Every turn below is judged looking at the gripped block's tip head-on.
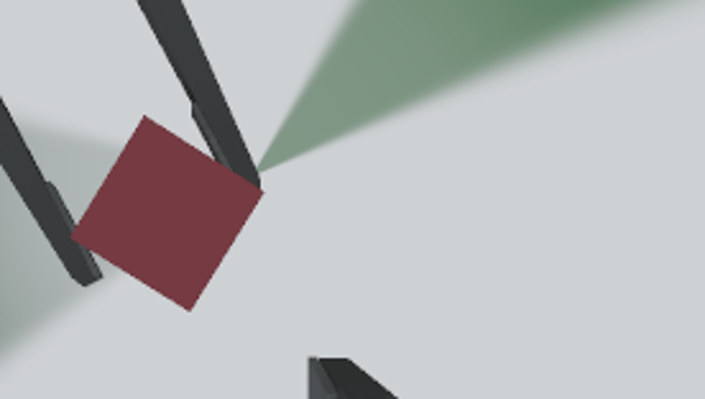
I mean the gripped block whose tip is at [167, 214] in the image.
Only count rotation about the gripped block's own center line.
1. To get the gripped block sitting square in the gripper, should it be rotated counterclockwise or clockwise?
clockwise
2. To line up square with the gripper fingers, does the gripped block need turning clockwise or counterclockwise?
clockwise
